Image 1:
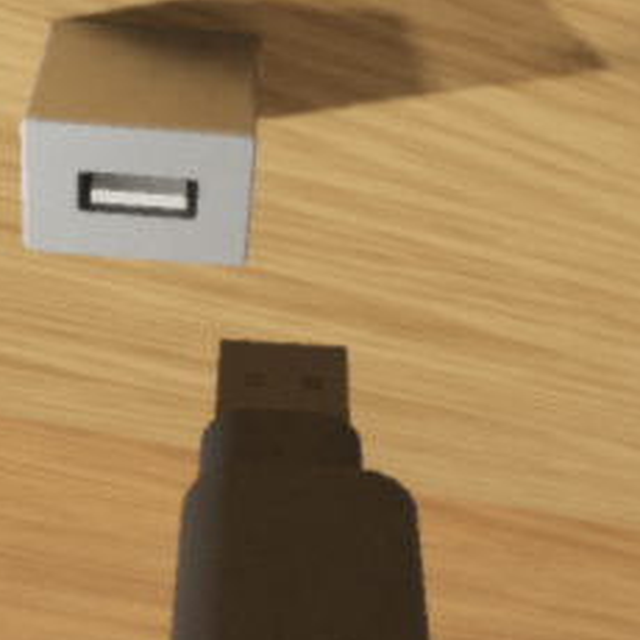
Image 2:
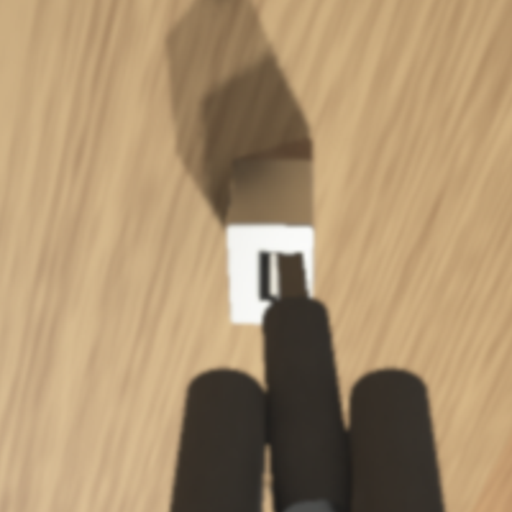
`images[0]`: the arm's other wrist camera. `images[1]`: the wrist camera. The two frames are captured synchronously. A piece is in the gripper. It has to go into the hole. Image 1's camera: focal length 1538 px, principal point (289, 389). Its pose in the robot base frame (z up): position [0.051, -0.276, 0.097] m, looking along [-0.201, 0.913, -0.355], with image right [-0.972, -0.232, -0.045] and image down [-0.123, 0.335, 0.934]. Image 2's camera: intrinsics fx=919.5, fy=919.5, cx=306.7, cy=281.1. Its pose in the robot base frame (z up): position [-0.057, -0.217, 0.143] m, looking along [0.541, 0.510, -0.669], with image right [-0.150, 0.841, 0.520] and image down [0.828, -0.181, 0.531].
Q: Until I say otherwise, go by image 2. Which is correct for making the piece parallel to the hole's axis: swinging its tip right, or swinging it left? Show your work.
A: Tip at (290, 281)
30 mm back along its center line: (304, 419)
If it were straight, that would be at (287, 419)
The difference has a component of 17.2 px right
At about 7.5 px/mm, that's 17.2 / 7.5 = 2.3 mm
Its back end leans asin(2.3 / 30) = 4° that way, so its tip points left
=> right
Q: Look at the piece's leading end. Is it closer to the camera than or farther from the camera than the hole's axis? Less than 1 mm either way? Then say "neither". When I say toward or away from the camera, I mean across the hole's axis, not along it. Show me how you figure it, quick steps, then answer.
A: Image 2: tip at (290, 281), hole at (270, 277)
Image 1: tip at (282, 358), hole at (137, 195)
Let g be the gap along the axis, d the offset away from image 2's camera, and s the offset to the right in image 2
s ≈ 3.4 mm
In image 2 it looks 0.5 mm out along the axis: 0.61 g + 0.79 d - 0.01 s = 0.5
In image 1 it looks 15.5 mm across the axis (right is positive): -1.0 d + 0.07 s = 15.5
Solving: g = 20.6 mm, d = -15.3 mm
=> closer
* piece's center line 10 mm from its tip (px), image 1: (280, 432)
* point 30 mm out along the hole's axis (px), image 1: (110, 373)
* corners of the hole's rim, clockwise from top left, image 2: (256, 250), (283, 250), (283, 302), (258, 302)
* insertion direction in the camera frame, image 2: [0.00, -0.62, 0.79]
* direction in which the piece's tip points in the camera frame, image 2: [-0.08, -0.61, 0.79]
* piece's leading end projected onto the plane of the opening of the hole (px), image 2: (292, 209)
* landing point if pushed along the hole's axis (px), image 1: (282, 239)
